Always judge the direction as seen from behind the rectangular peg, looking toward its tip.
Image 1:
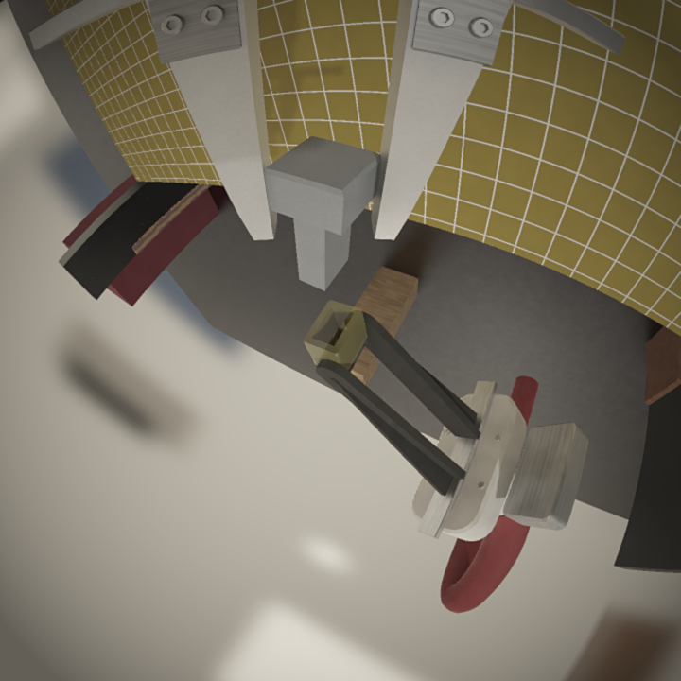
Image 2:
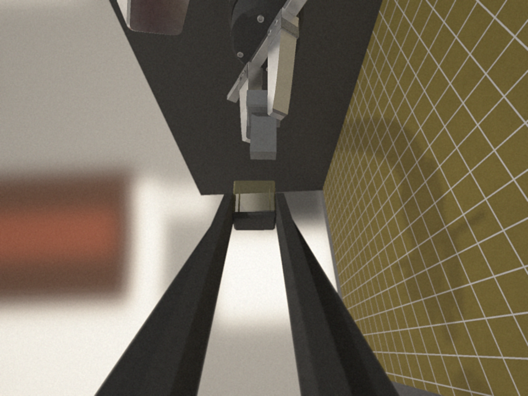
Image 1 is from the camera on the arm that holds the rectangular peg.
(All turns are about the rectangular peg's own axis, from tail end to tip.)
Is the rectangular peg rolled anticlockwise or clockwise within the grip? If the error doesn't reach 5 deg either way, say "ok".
Clockwise
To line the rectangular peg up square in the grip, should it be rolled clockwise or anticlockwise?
Anticlockwise
